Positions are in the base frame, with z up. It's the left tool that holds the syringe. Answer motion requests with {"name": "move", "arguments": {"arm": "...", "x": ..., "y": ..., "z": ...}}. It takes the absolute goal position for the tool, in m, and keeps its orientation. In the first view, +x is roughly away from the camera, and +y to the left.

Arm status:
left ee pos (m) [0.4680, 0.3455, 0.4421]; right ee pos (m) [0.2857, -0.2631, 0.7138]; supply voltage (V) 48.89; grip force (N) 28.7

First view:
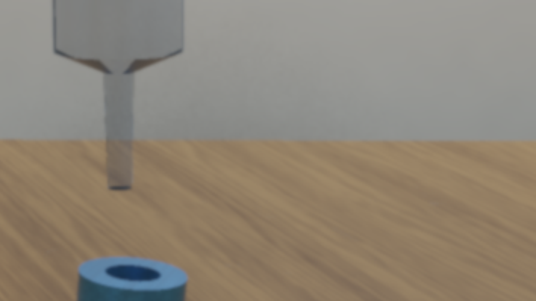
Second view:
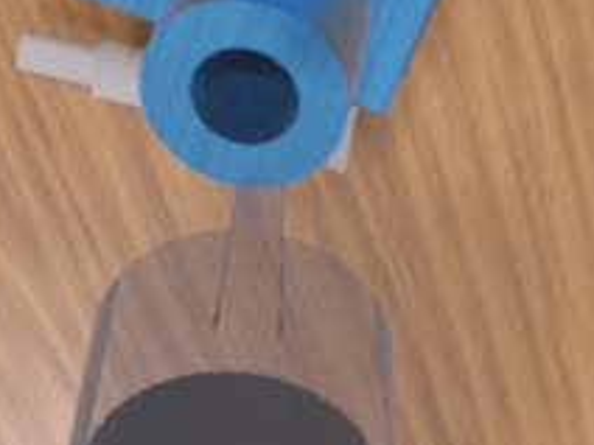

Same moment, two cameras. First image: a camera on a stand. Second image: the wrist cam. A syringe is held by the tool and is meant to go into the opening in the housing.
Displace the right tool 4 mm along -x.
{"name": "move", "arguments": {"arm": "right", "x": 0.2817, "y": -0.2631, "z": 0.7138}}
